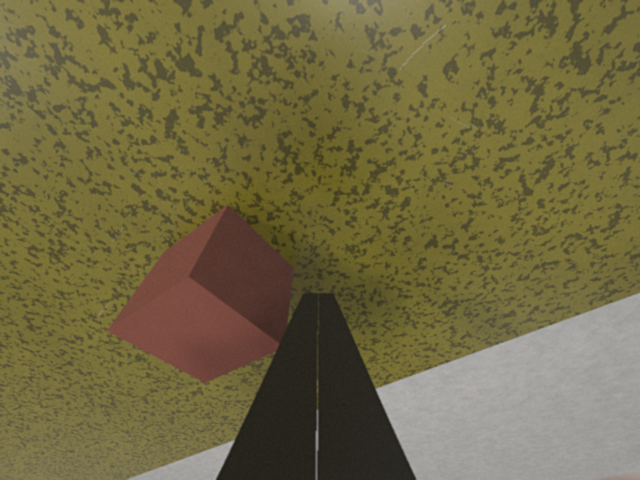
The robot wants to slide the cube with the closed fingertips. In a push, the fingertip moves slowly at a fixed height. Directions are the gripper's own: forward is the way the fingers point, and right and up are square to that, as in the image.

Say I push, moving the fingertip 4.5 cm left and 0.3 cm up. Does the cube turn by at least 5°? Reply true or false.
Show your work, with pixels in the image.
The push goes from (318, 297) to (197, 291).
In the image, it goes mostly left.
The center of mass is at (216, 293). Projected to the push's height, it's at (204, 323).
The push's line passes above the center of mass.
Pushing left, above the center of mass, turns it counterclockwise.
Answer: true
